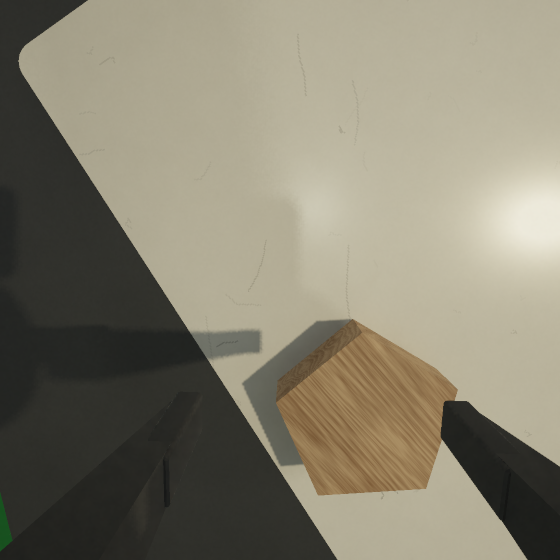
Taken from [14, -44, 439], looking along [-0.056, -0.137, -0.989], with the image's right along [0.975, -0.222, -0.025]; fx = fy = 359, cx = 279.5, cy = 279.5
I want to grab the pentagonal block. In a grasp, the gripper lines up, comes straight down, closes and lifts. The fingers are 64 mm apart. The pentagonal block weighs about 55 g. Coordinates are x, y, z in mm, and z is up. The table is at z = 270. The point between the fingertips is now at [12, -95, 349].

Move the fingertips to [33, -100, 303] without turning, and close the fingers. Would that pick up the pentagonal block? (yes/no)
no

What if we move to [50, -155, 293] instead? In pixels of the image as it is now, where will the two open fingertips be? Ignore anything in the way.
[351, 454] and [498, 459]

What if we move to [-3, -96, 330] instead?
[172, 391] and [371, 398]

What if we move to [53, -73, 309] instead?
[322, 278] and [499, 283]

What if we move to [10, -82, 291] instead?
[222, 315] and [374, 319]

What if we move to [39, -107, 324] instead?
[307, 390] and [498, 396]

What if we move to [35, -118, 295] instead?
[298, 384] and [451, 389]

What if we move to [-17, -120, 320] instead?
[163, 448] and [340, 455]
